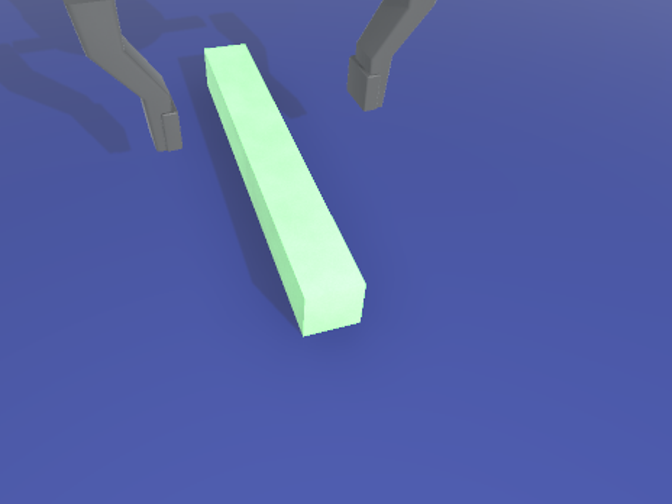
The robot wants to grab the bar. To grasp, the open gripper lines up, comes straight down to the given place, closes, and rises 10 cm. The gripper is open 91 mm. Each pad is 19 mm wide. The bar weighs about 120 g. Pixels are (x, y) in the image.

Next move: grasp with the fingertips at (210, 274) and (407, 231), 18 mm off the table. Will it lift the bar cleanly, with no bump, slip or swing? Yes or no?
Yes
